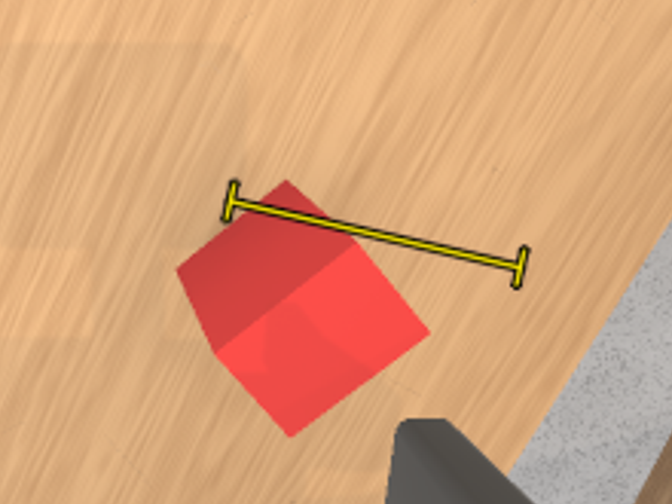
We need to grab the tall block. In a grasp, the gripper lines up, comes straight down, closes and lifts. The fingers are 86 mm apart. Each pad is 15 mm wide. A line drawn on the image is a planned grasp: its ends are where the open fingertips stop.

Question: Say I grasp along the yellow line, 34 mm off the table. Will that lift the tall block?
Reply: No
